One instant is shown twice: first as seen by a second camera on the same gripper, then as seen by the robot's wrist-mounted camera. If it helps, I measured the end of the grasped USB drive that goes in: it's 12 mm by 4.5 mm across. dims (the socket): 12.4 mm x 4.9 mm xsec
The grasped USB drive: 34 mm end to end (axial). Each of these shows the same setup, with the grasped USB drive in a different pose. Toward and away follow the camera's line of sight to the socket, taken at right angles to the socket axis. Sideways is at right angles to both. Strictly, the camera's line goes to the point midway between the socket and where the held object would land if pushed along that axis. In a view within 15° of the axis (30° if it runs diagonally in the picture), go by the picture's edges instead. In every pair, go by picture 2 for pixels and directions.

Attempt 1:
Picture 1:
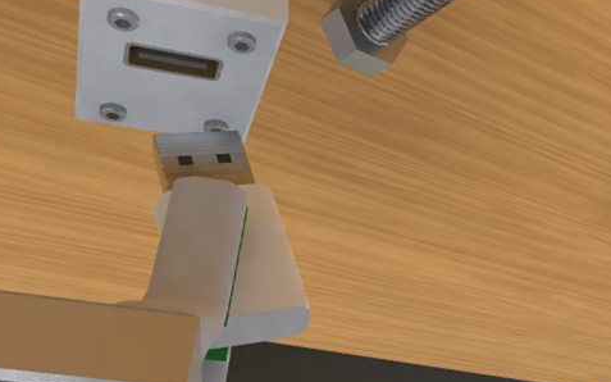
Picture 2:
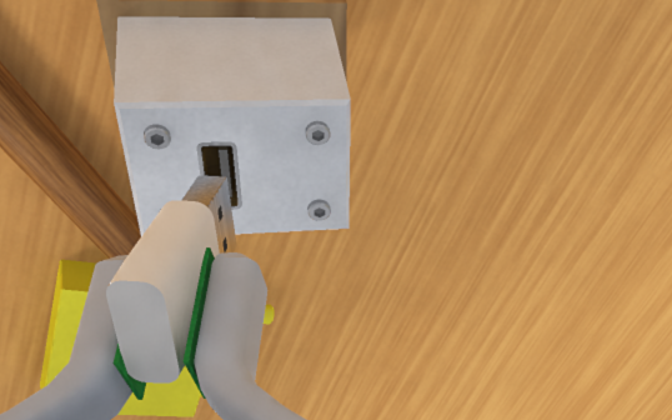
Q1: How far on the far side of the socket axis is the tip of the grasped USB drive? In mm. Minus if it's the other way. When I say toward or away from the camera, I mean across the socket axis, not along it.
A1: -3.3
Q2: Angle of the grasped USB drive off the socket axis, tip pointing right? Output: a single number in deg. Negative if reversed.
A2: +17.1
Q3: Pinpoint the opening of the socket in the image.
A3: (220, 177)
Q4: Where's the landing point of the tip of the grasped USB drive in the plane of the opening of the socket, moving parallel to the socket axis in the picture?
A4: (214, 160)

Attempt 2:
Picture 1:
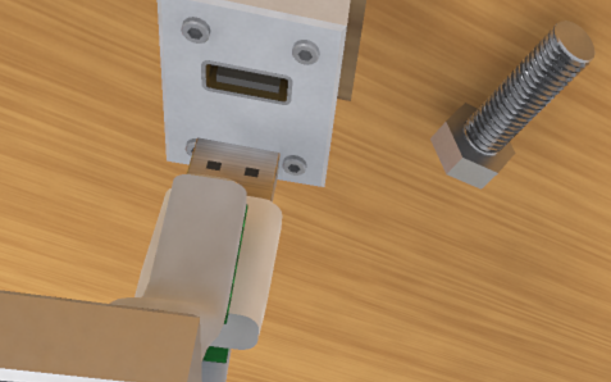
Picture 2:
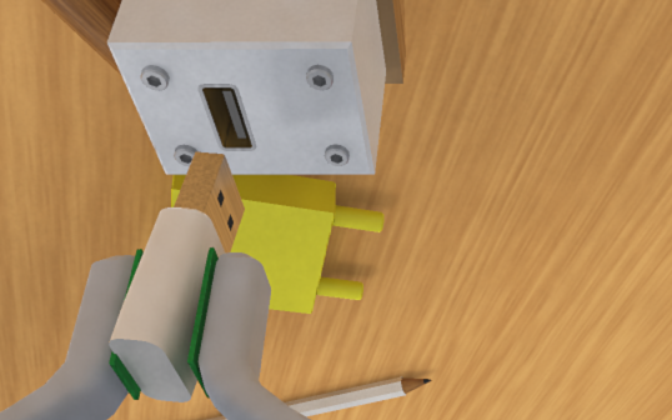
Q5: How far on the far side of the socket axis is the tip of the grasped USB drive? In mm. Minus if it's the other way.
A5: -1.3
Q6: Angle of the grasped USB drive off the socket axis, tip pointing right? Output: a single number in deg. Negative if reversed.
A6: +5.2
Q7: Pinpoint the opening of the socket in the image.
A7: (228, 118)
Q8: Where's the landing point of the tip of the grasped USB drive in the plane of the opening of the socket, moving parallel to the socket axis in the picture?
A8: (236, 114)

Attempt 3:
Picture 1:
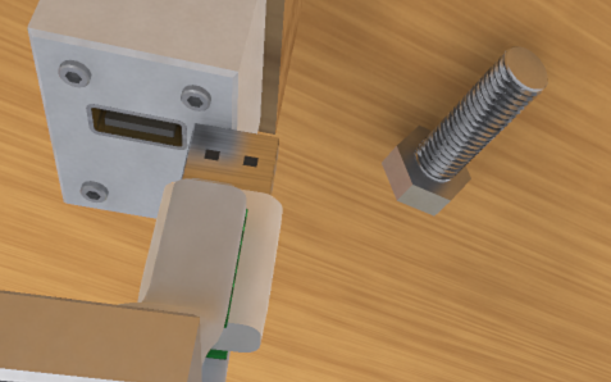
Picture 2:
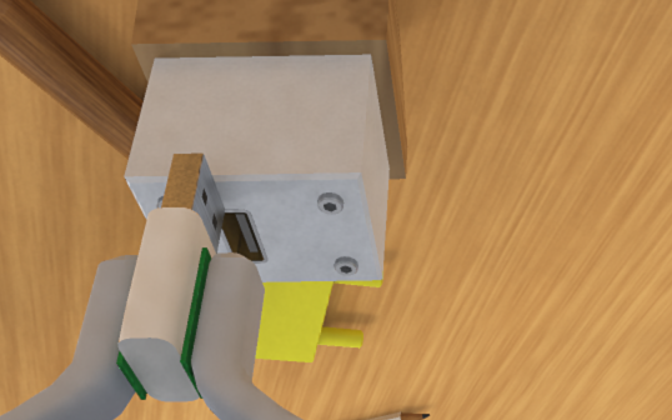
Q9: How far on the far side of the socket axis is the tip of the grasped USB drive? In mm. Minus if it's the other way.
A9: -12.3
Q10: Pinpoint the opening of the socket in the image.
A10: (241, 237)
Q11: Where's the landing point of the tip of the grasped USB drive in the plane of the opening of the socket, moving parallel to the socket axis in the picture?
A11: (201, 177)

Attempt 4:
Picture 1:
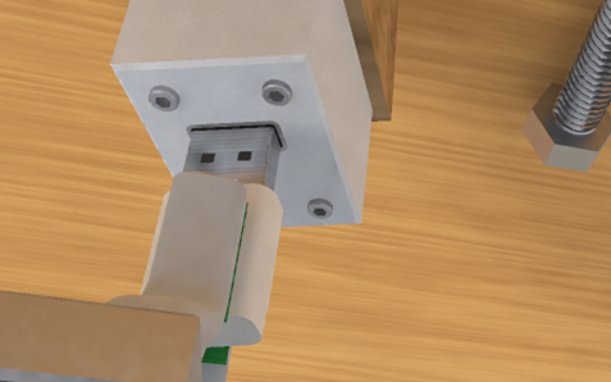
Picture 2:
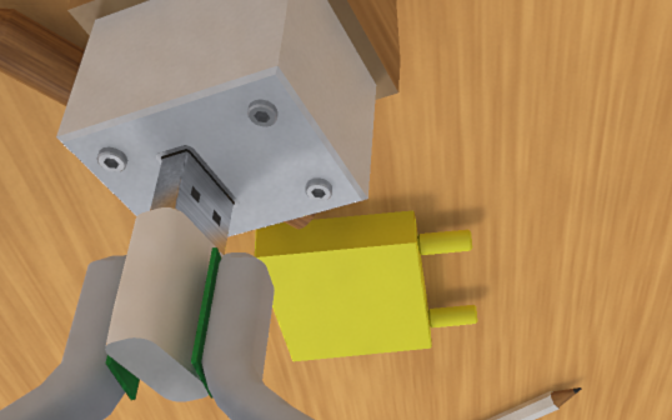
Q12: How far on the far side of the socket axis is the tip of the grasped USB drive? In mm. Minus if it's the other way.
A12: 0.0
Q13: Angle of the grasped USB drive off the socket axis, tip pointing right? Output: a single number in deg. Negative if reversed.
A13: 0.0
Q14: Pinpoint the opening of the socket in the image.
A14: (199, 181)
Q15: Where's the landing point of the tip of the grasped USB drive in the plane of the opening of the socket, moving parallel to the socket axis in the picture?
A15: (199, 181)
